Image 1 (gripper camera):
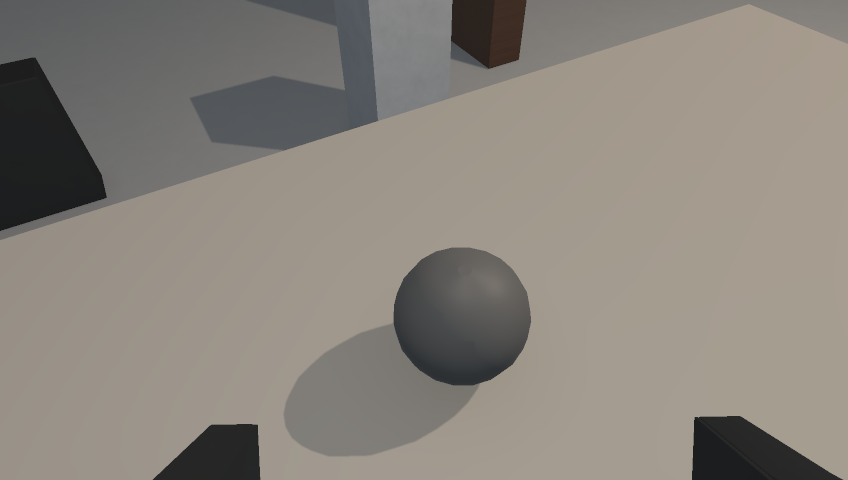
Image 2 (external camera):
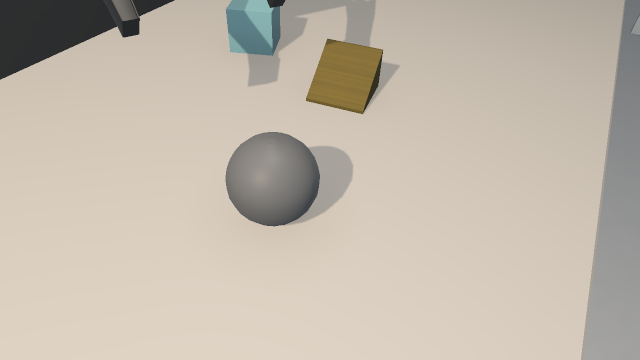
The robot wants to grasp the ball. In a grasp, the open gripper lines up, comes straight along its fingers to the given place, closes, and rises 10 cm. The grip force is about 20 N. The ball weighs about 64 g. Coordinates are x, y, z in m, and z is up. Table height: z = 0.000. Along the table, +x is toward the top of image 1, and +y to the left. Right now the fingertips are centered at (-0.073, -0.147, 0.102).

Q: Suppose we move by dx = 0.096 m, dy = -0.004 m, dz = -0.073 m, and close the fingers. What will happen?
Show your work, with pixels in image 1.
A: Open fingertips: (353, 309) and (565, 306)
Their height above the table: 0.029 m
Way in: clear.
The fingers overlap it by 0.032 m from their tips.
Width at the pads: 0.058 m
Once gripped, the pads press on it head-on.
Weight: about 64 g
Center of mass: (461, 314)
The pads can hold that.
Answer: It's held firmly, and lifts cleanly.
